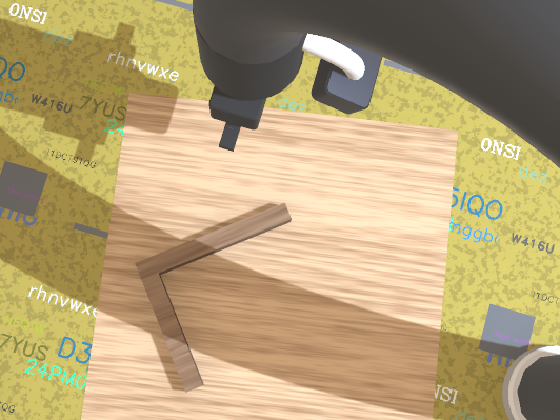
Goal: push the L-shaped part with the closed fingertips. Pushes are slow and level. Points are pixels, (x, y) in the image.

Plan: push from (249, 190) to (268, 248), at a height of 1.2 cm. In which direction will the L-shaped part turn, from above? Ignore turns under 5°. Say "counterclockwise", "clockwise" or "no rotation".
clockwise
